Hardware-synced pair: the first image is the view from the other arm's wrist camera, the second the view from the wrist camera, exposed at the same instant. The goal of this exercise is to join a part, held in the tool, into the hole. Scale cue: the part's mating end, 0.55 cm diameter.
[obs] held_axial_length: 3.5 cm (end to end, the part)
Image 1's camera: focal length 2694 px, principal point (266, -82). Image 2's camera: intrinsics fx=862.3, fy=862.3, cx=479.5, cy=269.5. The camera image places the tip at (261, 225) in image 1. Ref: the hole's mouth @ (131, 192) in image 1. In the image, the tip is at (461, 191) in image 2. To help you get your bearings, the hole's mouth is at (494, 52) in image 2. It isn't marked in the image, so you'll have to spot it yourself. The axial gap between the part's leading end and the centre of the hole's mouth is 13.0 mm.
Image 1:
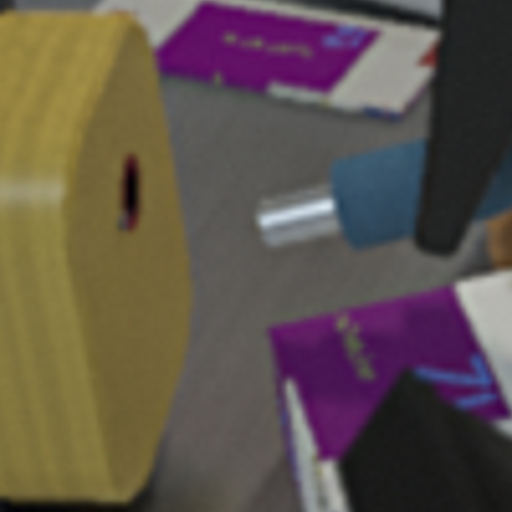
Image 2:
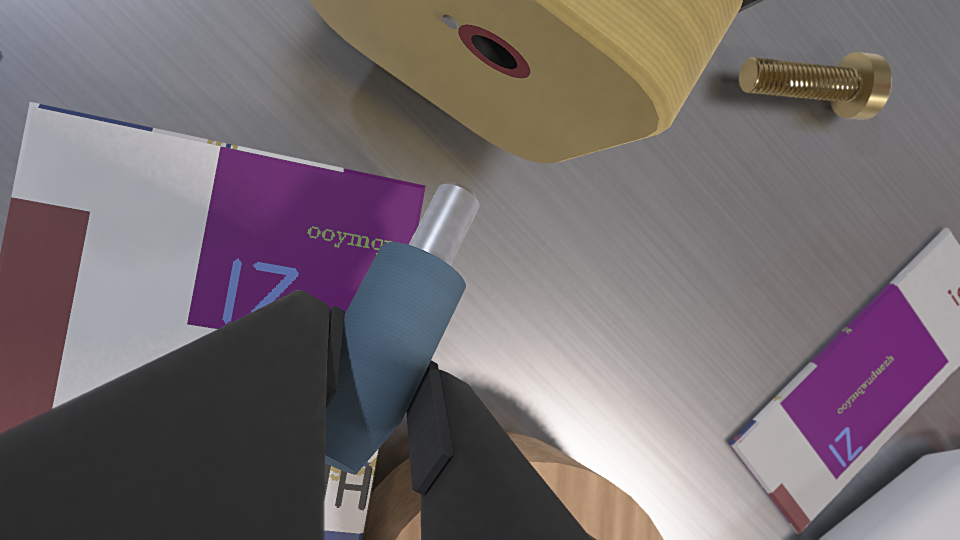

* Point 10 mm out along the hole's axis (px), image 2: (446, 126)
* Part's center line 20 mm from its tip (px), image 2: (388, 335)
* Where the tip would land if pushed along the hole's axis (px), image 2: (516, 103)
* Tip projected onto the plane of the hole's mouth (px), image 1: (155, 224)

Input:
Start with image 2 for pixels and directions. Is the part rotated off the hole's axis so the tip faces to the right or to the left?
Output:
Left

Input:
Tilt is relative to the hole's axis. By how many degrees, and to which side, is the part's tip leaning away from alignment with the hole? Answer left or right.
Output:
4 degrees, left

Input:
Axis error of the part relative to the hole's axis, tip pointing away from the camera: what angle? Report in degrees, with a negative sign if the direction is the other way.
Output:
14

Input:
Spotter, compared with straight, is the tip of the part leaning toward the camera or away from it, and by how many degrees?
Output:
Away from the camera, 14°

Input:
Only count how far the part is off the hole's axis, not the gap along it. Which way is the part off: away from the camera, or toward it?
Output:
away

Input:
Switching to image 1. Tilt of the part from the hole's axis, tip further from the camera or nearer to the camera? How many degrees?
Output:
7° further

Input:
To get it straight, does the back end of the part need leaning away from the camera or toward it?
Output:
Away from the camera
